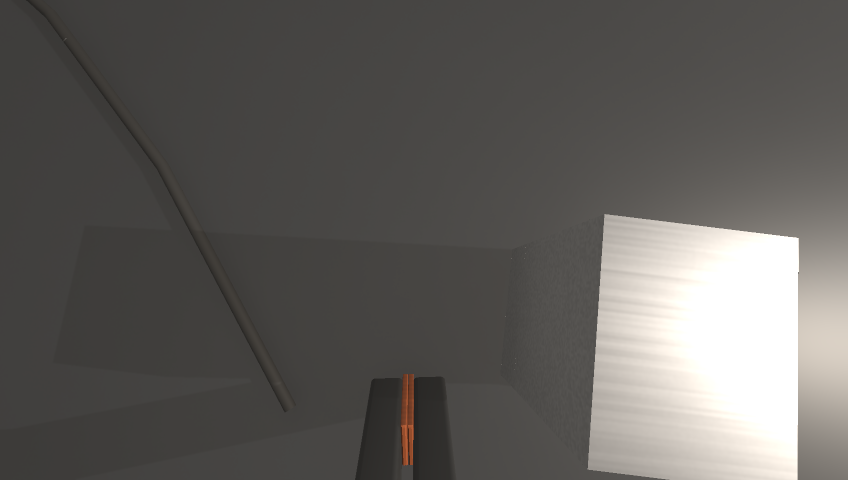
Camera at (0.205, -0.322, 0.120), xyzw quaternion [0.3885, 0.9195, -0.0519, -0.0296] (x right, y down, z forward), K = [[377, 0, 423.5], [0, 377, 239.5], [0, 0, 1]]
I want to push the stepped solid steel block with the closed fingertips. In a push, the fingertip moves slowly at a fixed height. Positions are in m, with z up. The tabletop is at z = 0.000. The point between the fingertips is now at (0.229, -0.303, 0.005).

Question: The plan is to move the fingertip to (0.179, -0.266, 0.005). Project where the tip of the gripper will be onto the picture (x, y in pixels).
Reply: (613, 355)

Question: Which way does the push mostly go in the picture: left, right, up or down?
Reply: right

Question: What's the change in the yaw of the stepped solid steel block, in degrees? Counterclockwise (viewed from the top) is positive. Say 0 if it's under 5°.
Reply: 38
